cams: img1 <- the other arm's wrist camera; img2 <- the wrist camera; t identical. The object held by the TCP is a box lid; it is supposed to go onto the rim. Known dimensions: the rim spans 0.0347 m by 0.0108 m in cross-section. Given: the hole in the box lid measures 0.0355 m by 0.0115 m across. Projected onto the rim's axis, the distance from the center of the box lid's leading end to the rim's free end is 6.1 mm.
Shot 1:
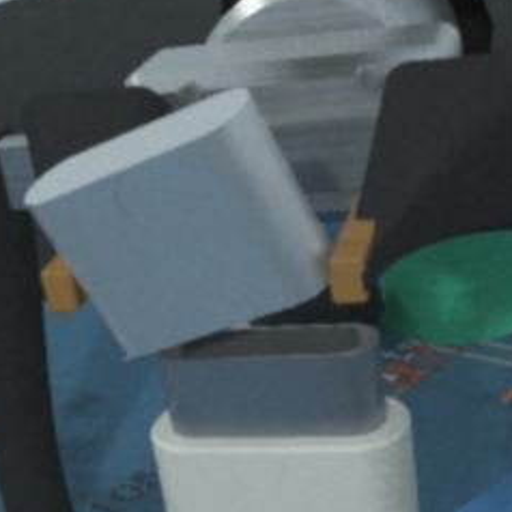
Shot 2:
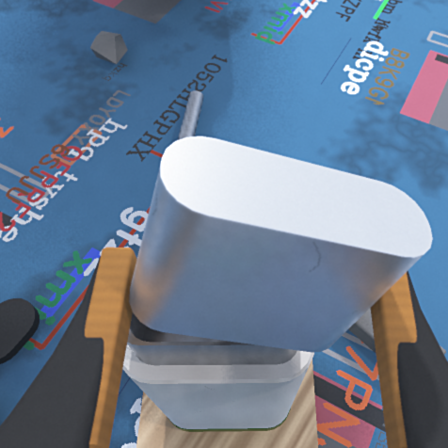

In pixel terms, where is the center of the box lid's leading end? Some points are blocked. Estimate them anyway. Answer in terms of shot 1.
x=228, y=306
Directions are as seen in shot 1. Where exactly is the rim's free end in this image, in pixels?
x=266, y=342
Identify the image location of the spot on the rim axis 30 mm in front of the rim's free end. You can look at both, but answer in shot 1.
x=238, y=154
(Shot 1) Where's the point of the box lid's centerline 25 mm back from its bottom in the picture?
x=147, y=171
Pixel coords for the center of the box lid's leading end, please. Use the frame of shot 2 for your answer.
x=240, y=306
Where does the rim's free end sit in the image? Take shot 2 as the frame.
x=212, y=316
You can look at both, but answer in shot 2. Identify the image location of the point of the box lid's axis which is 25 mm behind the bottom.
x=294, y=216
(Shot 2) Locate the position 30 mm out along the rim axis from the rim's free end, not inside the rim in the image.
x=197, y=235
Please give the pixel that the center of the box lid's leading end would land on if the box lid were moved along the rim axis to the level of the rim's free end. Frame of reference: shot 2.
x=240, y=318
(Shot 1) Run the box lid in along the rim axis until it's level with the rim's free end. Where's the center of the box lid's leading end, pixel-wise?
x=234, y=341
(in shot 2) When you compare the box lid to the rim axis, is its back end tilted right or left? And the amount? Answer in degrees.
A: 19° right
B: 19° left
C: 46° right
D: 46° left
A
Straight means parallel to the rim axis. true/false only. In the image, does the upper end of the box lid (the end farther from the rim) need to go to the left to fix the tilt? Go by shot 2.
true
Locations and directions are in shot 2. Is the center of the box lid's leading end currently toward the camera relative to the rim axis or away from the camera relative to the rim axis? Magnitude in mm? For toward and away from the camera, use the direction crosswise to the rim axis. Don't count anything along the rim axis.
toward, 1.3 mm
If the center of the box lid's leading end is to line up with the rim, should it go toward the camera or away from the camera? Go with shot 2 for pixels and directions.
away
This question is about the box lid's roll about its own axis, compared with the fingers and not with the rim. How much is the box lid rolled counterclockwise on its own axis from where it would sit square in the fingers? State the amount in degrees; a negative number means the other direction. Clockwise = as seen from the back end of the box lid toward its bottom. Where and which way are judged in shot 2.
2
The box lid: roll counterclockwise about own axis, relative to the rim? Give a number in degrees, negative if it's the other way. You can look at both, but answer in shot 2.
-1
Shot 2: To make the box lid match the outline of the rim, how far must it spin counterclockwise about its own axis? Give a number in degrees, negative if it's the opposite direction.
1
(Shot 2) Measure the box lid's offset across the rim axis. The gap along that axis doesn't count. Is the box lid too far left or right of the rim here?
right
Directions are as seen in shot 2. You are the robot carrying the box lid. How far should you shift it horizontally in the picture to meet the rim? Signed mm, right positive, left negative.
-5.1 mm
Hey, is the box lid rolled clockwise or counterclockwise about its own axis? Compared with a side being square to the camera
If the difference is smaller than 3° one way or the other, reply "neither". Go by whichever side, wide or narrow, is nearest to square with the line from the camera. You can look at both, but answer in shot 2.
counterclockwise
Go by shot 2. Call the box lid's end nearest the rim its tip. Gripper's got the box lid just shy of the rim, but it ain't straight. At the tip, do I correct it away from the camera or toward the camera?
Away
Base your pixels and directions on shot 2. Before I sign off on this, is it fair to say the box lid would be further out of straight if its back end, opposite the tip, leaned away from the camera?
Yes
